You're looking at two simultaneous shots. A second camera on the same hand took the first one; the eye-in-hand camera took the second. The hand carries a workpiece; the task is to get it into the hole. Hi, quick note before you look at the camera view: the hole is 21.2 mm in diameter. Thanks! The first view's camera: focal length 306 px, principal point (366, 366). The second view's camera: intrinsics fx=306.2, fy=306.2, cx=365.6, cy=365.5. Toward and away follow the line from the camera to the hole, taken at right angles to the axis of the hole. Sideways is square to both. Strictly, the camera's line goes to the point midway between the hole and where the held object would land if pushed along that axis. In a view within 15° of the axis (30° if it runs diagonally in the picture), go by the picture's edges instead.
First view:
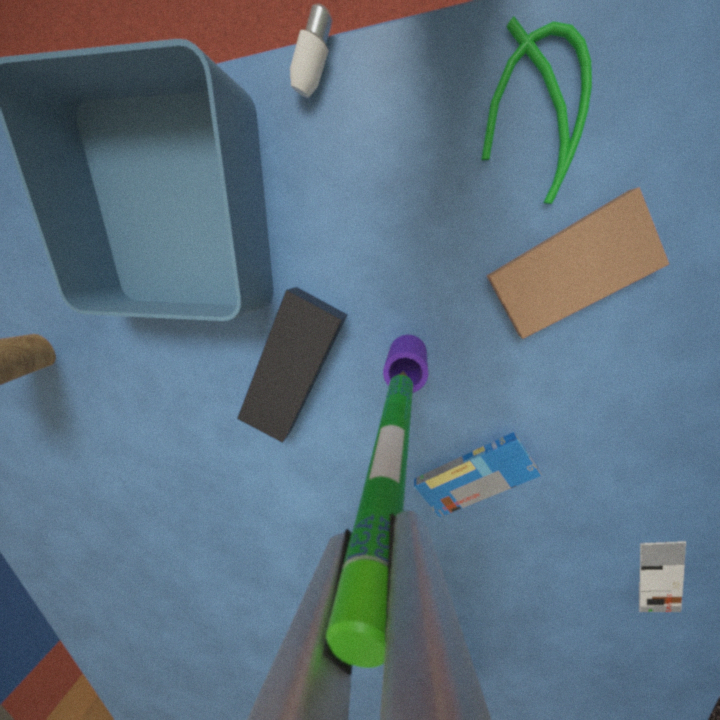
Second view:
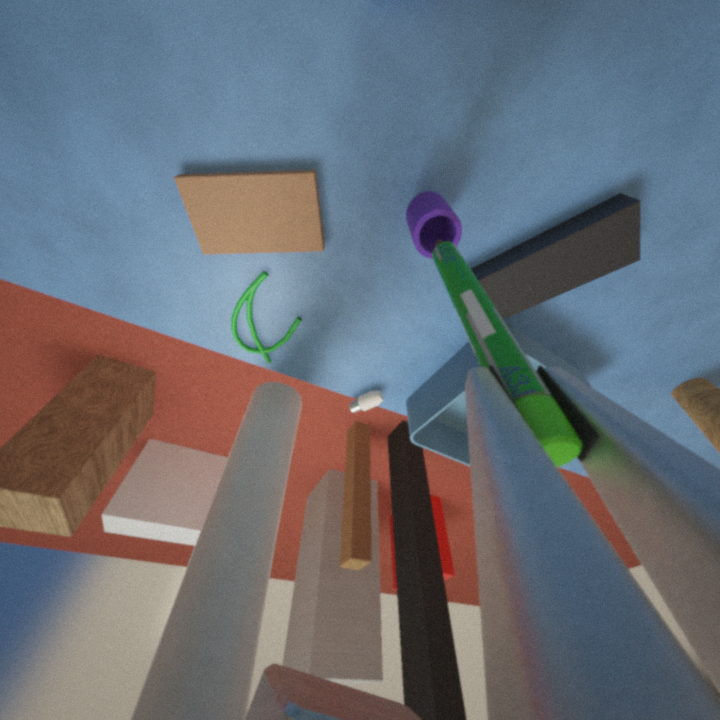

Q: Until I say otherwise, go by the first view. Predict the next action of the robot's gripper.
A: It's lined up and straight, so slide it straight in.
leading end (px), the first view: (403, 371)
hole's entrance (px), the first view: (405, 373)
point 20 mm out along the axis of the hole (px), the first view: (403, 386)
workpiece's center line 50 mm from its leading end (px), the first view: (397, 411)
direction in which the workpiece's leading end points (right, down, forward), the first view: [0.17, -0.35, 0.92]
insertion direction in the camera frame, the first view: [0.16, -0.35, 0.92]
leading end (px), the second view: (437, 240)
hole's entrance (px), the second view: (437, 235)
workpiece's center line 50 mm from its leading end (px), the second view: (457, 278)
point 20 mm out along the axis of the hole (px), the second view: (444, 247)
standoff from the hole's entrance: 2 mm
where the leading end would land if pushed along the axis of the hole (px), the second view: (436, 239)
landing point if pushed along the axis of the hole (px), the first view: (403, 370)
